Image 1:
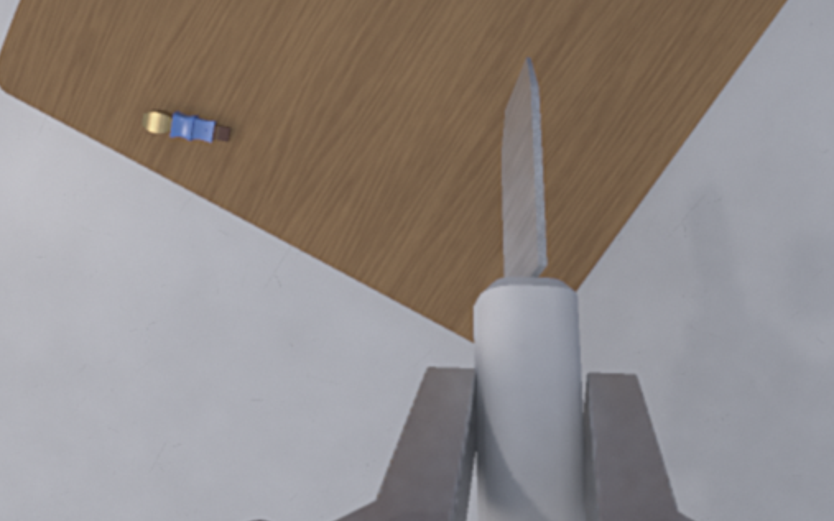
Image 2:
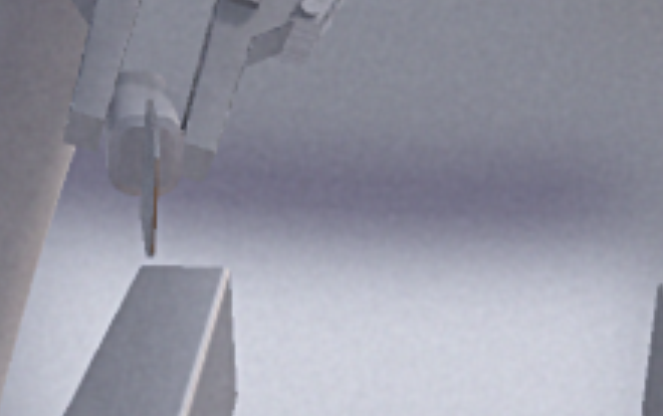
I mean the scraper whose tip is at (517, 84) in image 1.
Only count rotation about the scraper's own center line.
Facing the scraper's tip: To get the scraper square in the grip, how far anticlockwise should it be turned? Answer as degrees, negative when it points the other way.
-13.2
